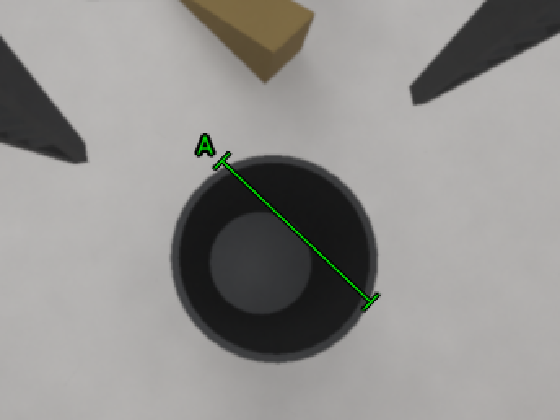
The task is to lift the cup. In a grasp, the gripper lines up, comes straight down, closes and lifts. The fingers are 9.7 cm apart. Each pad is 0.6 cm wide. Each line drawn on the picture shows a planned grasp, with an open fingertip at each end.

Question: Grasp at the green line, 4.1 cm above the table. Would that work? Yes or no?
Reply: Yes
